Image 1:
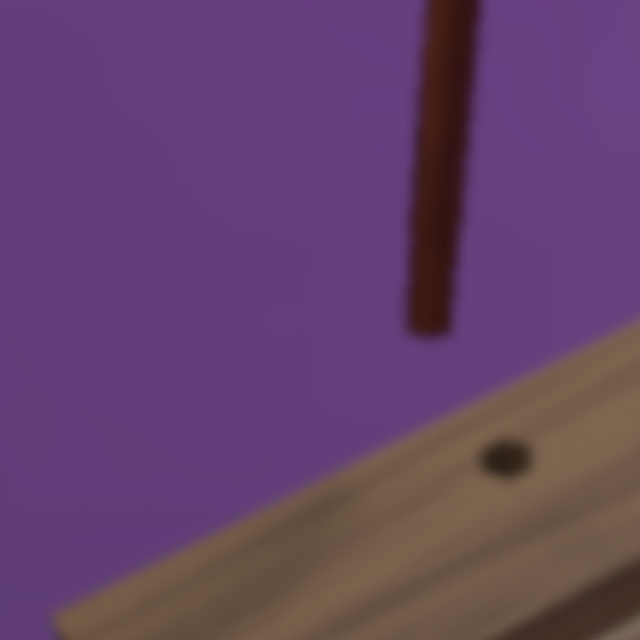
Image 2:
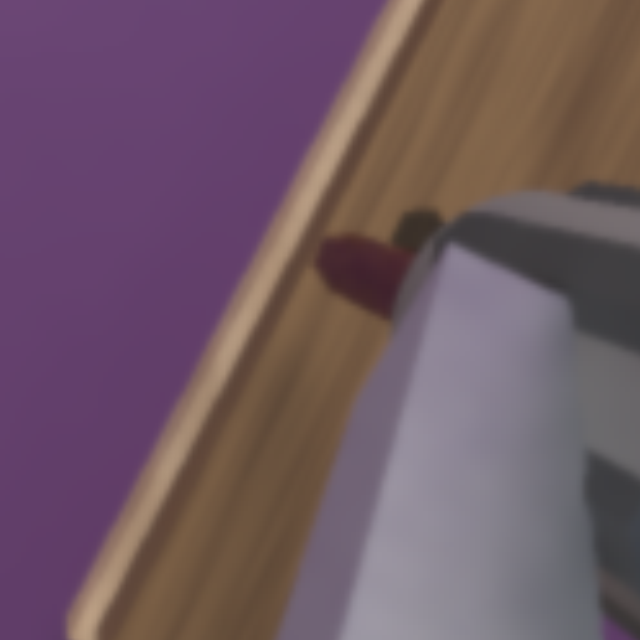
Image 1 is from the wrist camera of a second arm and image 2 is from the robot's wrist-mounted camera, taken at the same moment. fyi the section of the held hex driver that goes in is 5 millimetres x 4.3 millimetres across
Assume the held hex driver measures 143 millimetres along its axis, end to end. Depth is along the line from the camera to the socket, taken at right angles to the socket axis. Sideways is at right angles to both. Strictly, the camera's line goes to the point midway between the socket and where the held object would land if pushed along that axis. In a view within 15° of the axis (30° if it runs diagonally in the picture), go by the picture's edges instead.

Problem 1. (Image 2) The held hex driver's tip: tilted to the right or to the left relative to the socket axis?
Left

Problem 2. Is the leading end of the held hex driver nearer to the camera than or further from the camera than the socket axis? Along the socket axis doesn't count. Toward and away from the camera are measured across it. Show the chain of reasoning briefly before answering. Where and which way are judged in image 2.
Image 2: tip at x=341, y=261, socket at x=421, y=238
Image 1: tip at x=427, y=328, socket at x=506, y=459
Let g be the gap along the axis, d the offset away from image 2's camera, and s the offset to the right in image 2
s ≈ -6.9 mm
In image 2 it looks -1.7 mm out along the axis: 0.3 g + 0.95 d + 0.04 s = -1.7
In image 1 it looks 12.3 mm out along the axis: 0.68 g - 0.73 d - 0.07 s = 12.3
Solving: g = 11.8 mm, d = -5.2 mm
Answer: Nearer

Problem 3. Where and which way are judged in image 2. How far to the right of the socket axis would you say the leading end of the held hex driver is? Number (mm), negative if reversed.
-6.9

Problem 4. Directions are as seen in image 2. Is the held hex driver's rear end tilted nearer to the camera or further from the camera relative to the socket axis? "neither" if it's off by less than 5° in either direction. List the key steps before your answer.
Tip at x=341, y=261
50 mm back along its center line: x=446, y=306
If it were straight, that would be at x=433, y=478
The difference has a component of 137.9 px nearer to the camera
At about 15.34 px/mm, that's 137.9 / 15.34 = 9.0 mm
Its rear end leans asin(9.0 / 50) = 10° that way, so its tip points further from the camera
Answer: Nearer

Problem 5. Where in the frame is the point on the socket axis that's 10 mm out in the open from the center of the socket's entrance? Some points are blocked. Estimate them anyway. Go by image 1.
x=501, y=383

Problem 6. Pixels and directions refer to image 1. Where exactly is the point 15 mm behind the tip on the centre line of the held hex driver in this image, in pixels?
x=438, y=186

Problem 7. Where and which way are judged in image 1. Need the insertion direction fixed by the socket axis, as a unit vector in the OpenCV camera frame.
[-0.05, 0.71, 0.71]

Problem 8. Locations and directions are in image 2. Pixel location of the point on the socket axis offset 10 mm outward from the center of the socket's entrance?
x=439, y=270

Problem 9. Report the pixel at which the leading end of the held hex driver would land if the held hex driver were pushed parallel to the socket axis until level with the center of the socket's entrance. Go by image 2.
x=324, y=223

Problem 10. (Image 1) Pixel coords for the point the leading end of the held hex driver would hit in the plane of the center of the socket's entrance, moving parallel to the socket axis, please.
x=436, y=417
